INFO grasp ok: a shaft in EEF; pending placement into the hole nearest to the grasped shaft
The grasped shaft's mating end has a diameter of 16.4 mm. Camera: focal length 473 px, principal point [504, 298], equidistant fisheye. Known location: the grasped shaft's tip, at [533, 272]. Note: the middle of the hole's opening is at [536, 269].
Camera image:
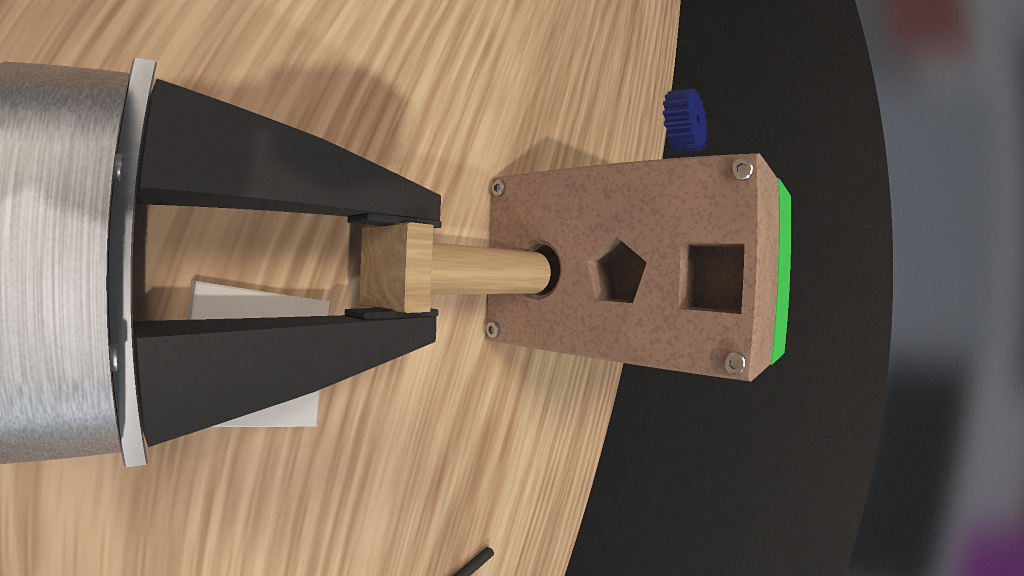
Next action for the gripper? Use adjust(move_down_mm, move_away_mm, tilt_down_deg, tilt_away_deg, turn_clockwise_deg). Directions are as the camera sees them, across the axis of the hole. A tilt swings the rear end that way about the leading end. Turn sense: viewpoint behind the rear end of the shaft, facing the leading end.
adjust(-1.3, -1.1, 0, 0, 0)
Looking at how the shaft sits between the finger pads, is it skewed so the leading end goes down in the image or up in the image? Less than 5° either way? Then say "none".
none
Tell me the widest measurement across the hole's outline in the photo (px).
52 px
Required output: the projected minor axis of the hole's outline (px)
41 px
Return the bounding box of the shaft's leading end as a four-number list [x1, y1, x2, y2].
[517, 252, 550, 293]
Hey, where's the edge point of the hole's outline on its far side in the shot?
[516, 268]
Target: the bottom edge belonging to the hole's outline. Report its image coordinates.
[535, 295]
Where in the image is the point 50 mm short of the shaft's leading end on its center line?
[437, 268]
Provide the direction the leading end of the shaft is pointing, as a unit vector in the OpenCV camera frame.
[0.66, -0.01, 0.75]
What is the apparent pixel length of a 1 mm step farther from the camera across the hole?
2.0
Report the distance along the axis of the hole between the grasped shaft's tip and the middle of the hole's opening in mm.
0.2 mm
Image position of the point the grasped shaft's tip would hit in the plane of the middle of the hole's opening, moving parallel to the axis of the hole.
[534, 272]
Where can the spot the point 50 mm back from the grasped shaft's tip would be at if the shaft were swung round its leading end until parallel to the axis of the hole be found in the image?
[437, 269]
